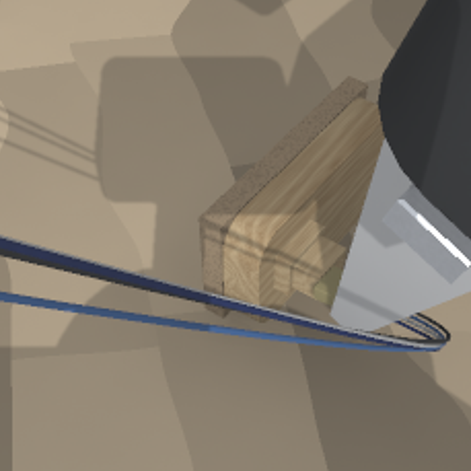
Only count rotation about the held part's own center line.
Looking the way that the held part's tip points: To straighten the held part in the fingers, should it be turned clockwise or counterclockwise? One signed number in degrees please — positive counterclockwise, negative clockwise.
0
